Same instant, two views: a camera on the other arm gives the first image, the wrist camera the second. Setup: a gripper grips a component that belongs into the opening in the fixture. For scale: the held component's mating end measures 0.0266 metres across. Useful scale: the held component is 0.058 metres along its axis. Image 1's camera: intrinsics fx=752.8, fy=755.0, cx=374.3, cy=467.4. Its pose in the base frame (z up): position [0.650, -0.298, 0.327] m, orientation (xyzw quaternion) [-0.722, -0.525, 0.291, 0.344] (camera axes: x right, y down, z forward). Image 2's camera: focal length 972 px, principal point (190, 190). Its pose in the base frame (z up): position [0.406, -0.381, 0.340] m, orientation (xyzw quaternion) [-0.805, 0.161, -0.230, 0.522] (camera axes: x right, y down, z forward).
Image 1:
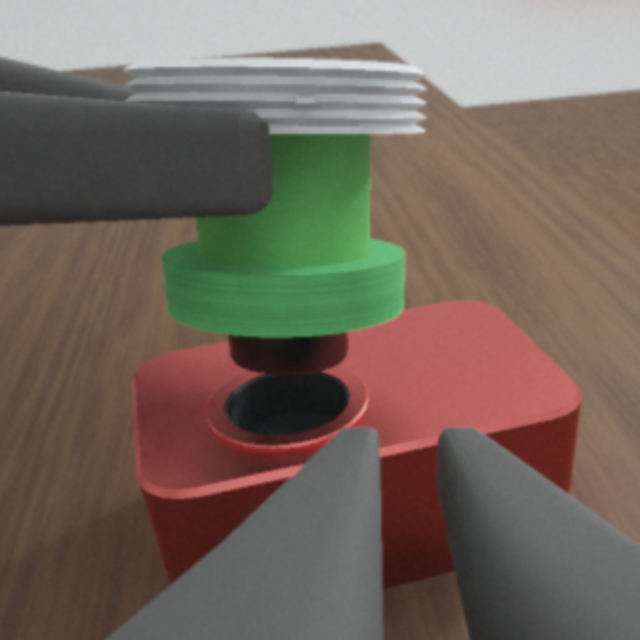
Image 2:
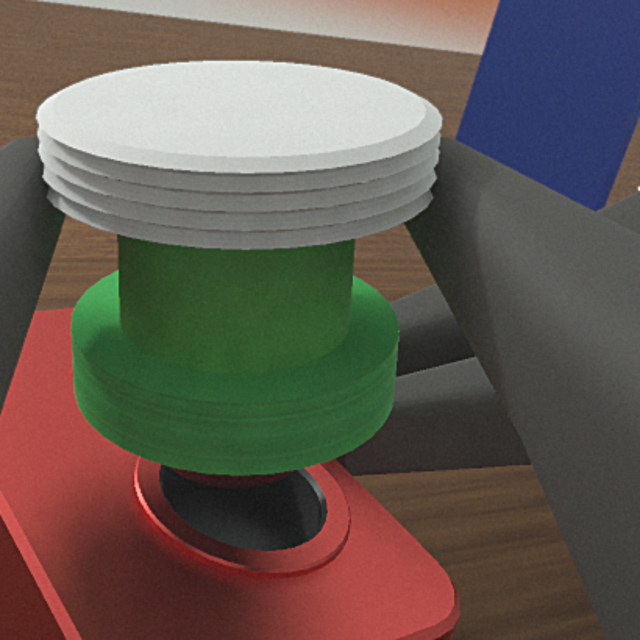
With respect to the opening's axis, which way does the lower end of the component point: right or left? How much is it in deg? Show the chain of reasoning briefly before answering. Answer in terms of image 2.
Lower end at (231, 440)
50 mm back along its center line: (236, 152)
If it were straight, that would be at (305, 160)
The difference has a component of 68.4 px left
At about 6.78 px/mm, that's 68.4 / 6.78 = 10.1 mm
Its back end leans asin(10.1 / 50) = 12° that way, so its lower end points right
Answer: Right, 12°
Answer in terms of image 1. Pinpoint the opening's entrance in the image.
(287, 400)
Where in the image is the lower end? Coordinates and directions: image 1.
(289, 357)
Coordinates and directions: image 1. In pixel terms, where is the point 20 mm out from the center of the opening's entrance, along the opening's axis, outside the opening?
(275, 319)
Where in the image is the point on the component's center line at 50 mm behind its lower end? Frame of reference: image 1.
(279, 112)
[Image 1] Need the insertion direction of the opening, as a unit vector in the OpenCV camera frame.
[0.06, 0.80, 0.59]
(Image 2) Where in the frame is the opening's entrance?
(243, 488)
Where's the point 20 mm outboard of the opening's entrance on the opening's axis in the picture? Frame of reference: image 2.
(270, 388)
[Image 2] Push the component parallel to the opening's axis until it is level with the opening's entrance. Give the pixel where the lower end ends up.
(220, 483)
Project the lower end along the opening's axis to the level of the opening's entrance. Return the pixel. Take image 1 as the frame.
(294, 391)
